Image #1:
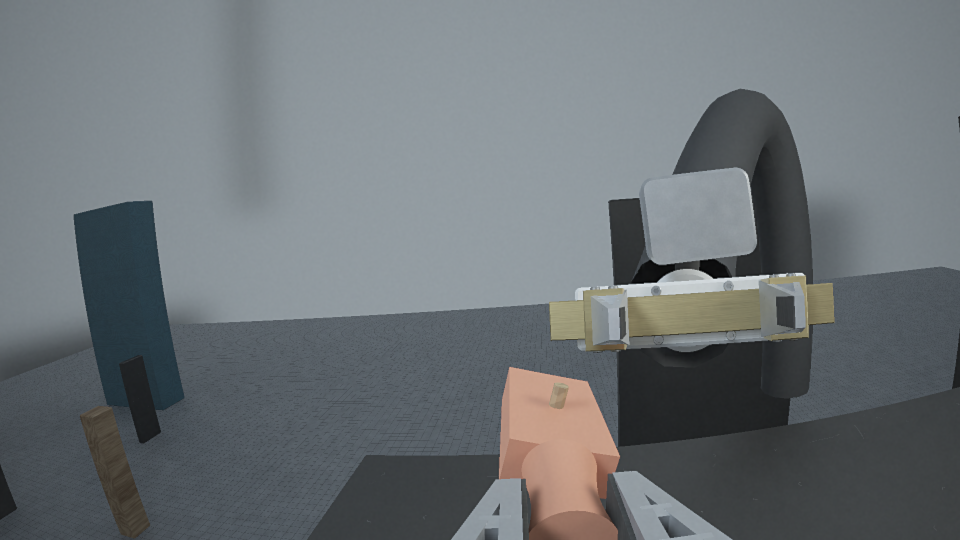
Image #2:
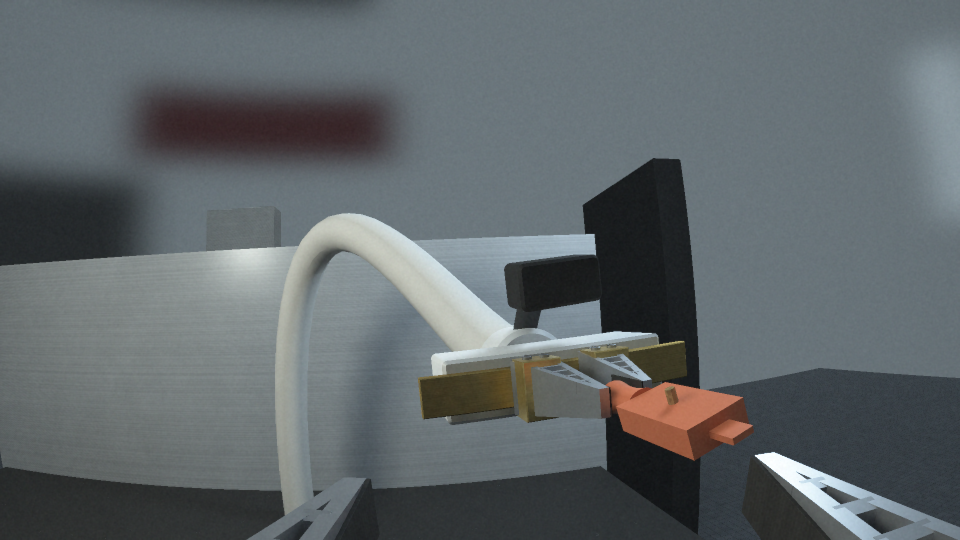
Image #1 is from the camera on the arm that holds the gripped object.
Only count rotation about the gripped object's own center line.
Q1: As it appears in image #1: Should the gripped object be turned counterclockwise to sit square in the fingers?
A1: Yes
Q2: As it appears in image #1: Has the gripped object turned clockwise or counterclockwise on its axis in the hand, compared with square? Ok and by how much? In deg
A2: 14.2° clockwise
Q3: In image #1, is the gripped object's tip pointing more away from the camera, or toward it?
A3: Away
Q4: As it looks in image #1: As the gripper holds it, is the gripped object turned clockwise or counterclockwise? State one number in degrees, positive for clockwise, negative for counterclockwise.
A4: 14.2
